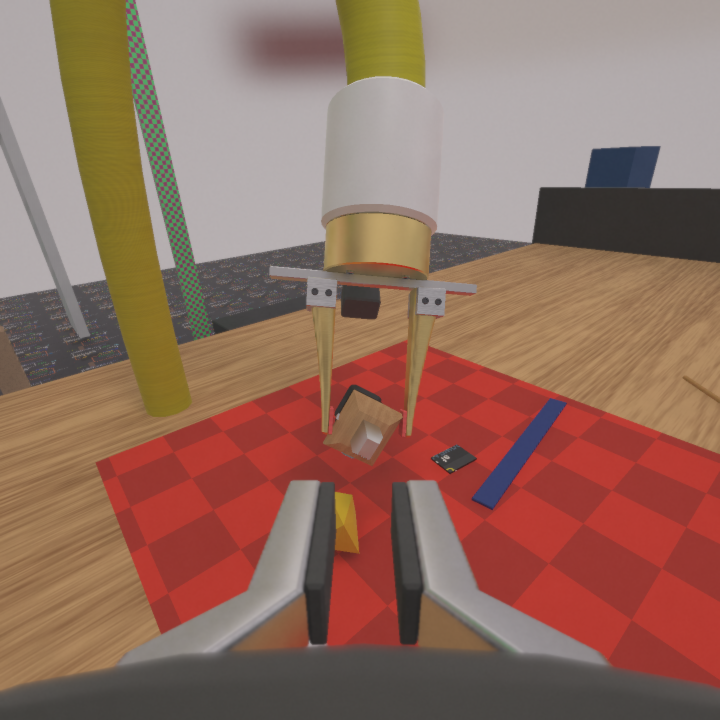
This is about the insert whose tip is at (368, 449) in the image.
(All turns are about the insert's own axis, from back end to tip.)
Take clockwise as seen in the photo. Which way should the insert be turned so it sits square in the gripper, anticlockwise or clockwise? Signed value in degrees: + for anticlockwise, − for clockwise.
24.5
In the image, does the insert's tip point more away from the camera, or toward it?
toward
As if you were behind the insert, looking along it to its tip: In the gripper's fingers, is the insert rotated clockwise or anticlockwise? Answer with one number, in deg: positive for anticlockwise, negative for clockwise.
24.5
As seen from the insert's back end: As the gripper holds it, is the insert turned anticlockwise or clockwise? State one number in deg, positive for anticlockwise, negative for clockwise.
24.5
